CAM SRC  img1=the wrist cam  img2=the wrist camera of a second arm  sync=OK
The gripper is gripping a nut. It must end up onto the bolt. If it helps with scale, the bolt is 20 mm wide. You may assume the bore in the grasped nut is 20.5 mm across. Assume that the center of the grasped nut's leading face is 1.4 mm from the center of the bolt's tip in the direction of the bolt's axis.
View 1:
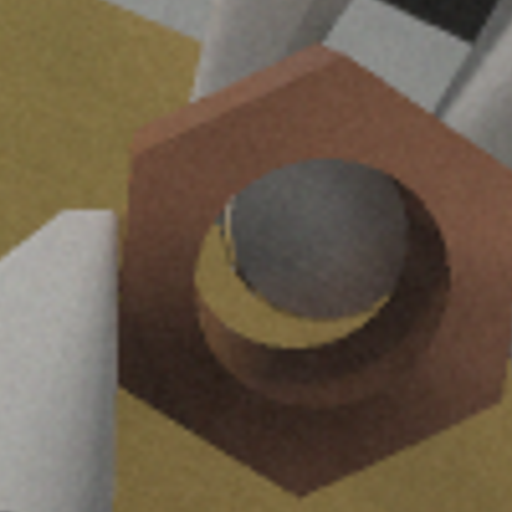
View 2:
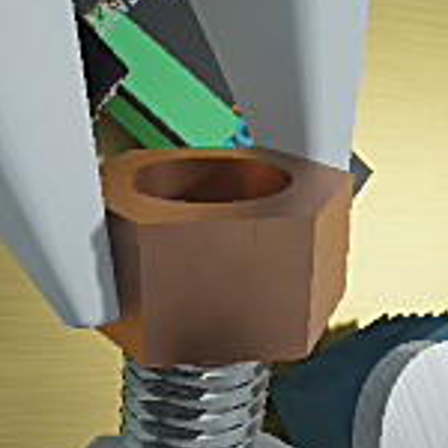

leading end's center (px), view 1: (298, 241)
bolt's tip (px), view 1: (327, 223)
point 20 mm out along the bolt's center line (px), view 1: (356, 254)
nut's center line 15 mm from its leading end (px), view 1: (320, 279)
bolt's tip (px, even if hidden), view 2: (199, 323)
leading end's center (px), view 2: (209, 303)
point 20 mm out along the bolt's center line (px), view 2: (211, 174)
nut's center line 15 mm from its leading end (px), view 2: (209, 193)
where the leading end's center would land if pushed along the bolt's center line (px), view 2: (208, 312)
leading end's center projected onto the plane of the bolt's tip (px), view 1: (297, 239)

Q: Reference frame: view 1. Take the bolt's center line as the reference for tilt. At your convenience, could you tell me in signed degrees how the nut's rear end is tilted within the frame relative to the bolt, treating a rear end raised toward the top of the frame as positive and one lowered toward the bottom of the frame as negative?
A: -4.3°

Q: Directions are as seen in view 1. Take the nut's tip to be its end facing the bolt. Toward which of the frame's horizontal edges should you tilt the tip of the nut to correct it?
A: Toward the bottom edge

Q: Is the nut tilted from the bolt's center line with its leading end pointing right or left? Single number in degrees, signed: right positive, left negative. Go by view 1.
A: -1.7

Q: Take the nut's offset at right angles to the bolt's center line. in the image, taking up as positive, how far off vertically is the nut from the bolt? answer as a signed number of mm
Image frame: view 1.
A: -1 mm

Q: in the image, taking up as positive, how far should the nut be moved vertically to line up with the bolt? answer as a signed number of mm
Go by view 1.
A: +1 mm

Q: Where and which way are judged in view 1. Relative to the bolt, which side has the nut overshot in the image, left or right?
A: Left

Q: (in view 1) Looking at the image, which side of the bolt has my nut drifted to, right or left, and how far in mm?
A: Left, 3 mm
